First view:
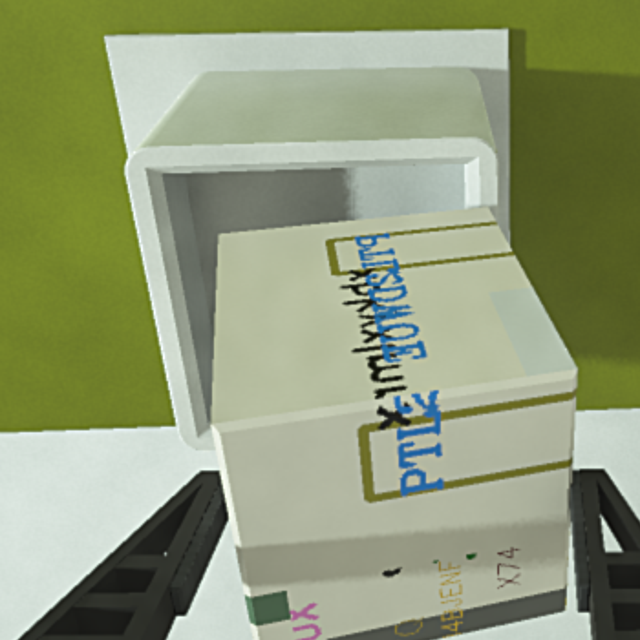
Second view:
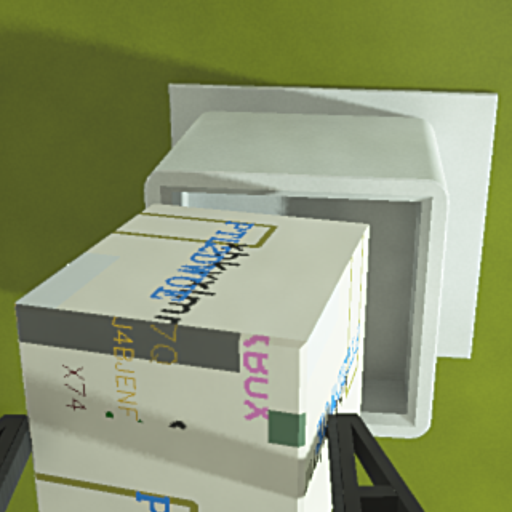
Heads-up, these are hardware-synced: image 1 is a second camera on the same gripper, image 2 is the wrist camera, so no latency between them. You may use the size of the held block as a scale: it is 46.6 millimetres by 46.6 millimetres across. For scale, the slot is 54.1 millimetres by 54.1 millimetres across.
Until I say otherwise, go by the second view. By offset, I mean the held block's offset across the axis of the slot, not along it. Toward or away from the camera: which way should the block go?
Away from the camera
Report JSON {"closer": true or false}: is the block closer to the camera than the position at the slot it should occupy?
{"closer": true}
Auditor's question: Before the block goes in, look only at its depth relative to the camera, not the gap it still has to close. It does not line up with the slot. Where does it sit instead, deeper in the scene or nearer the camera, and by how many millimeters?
Nearer the camera, 0.9 mm
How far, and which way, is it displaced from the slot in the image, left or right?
7.3 mm left
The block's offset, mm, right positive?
-7.3 mm
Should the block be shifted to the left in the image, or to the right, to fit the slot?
It should be shifted to the right.
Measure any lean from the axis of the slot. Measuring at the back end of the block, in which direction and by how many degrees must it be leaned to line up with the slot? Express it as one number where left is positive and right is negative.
-9°
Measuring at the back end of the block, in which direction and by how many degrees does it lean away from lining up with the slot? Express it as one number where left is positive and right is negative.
+9°
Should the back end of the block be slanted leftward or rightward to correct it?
It should be slanted rightward.
